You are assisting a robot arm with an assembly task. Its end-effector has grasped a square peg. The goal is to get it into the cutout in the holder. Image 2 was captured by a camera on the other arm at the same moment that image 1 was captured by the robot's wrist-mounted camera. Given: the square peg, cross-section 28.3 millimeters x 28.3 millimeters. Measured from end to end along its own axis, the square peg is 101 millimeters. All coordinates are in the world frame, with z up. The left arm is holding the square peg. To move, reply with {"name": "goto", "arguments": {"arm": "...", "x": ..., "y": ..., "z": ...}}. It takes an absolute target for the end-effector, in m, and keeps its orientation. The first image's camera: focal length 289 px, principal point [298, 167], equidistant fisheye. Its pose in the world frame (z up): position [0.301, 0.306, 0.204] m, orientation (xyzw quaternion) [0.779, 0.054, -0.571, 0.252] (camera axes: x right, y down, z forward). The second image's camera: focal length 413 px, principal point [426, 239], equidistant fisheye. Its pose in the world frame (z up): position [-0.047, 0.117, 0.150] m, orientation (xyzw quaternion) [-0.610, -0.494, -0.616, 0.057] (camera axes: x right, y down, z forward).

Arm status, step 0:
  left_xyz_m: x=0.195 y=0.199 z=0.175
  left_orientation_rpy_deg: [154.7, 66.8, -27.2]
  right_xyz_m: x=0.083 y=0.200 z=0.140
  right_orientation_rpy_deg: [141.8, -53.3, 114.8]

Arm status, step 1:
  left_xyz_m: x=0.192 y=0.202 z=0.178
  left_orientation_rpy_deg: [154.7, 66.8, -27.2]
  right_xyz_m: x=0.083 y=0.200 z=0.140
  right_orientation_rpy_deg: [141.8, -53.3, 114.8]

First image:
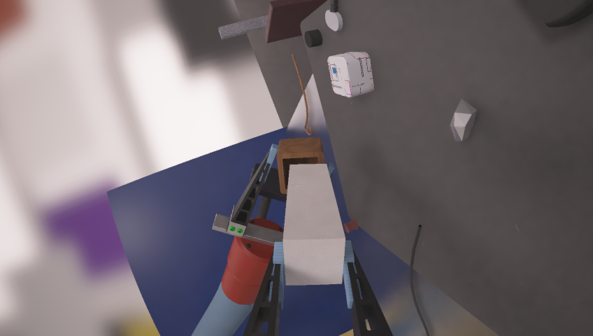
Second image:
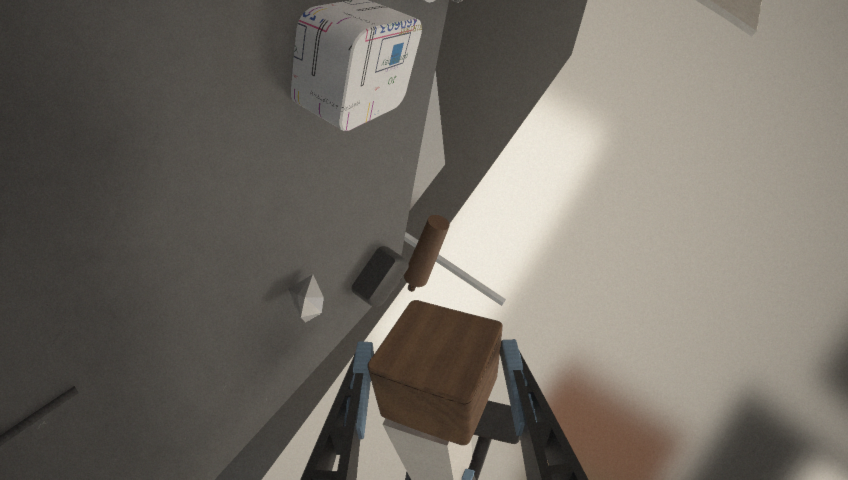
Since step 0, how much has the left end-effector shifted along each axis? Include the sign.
x=-0.003 y=0.003 z=0.003
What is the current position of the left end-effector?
x=0.192 y=0.202 z=0.178
